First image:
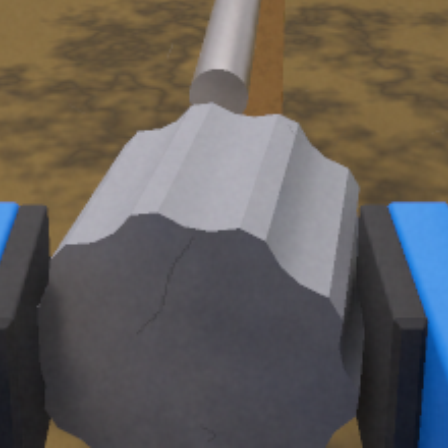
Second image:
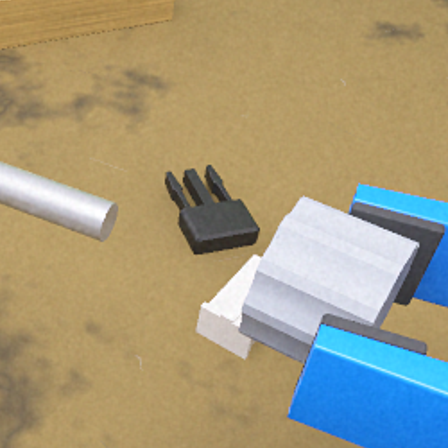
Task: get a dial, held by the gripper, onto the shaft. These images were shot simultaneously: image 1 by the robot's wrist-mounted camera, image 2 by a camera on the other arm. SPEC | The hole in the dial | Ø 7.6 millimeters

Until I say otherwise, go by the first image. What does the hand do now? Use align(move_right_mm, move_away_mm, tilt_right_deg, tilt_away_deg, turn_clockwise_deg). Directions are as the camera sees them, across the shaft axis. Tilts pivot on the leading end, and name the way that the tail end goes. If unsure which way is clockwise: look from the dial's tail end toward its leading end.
align(-3.9, 0.5, 7, -1, 0)
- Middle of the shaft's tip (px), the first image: (218, 96)
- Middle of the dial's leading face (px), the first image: (233, 229)
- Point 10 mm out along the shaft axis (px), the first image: (210, 133)
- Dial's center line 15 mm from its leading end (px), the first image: (197, 332)
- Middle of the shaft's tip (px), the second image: (108, 222)
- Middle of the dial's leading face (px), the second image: (274, 266)
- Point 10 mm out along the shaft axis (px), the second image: (161, 241)
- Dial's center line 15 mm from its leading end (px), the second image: (359, 304)
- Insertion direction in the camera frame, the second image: [-0.88, -0.36, 0.29]
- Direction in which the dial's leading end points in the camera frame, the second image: [-0.83, -0.43, 0.36]
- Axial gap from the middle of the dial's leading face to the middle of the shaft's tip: 29 mm
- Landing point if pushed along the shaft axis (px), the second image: (118, 210)
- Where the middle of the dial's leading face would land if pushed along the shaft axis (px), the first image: (250, 98)
